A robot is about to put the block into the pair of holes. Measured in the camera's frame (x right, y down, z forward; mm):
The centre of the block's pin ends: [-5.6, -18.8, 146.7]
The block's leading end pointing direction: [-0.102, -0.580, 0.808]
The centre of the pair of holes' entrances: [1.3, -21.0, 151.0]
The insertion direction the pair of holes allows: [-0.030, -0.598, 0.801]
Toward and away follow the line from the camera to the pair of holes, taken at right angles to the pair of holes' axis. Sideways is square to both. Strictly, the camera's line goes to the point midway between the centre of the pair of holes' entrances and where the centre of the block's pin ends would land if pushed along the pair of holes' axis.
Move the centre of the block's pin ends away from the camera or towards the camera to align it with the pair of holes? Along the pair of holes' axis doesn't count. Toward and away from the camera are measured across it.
Away

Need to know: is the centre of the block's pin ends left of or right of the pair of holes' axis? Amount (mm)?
Left, 7.0 mm

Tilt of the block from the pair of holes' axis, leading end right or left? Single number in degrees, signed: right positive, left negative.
-4

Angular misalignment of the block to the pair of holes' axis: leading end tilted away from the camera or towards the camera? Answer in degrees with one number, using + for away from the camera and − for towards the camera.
1
